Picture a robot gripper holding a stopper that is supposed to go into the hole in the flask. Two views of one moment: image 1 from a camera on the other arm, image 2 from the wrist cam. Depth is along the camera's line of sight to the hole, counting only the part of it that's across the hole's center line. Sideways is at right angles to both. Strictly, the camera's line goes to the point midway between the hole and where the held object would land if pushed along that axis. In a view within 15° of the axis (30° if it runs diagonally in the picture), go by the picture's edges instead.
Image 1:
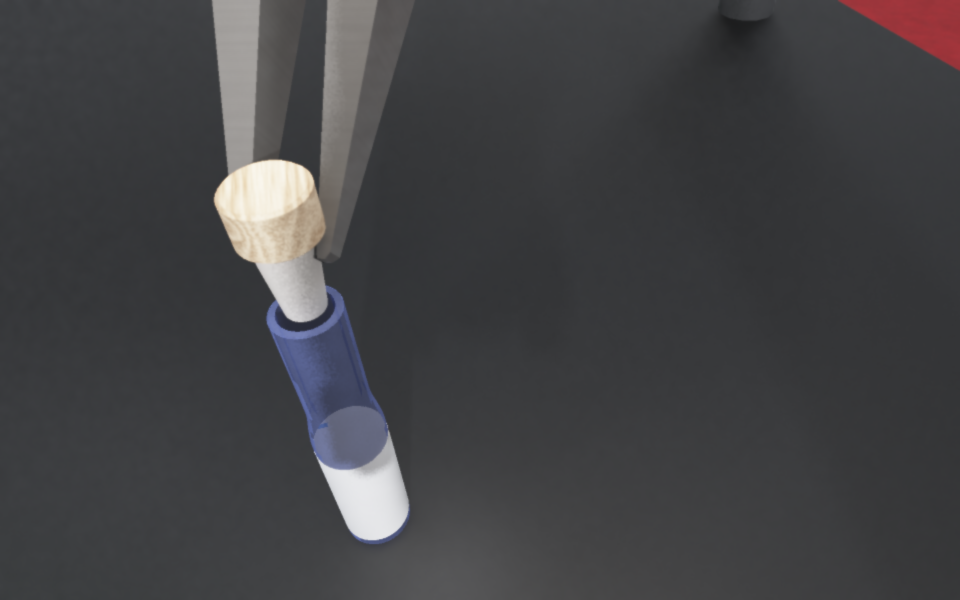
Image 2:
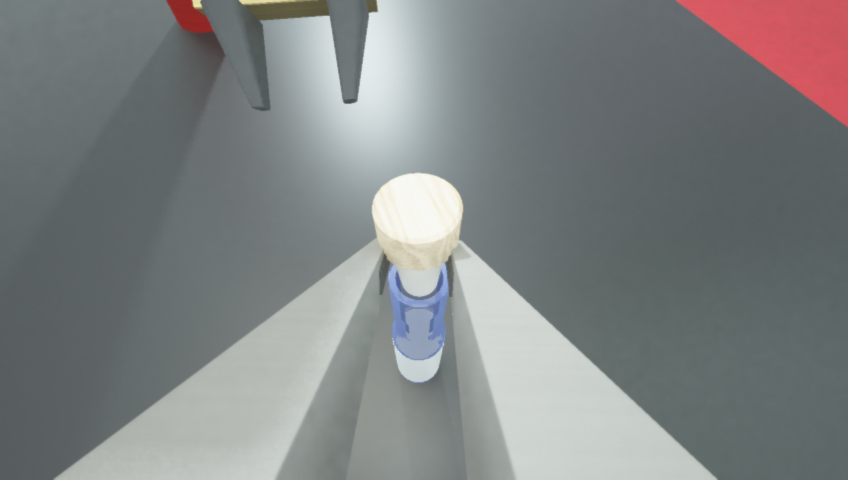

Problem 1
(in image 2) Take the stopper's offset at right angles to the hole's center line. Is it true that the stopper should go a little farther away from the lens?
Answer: Yes
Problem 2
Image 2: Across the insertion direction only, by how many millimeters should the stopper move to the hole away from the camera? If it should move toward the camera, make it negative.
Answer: +1 mm
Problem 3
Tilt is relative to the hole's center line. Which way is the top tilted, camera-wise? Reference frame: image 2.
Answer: Away from the camera.
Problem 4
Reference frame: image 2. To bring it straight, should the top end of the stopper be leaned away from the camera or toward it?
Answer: Lean it 2 degrees toward the camera.
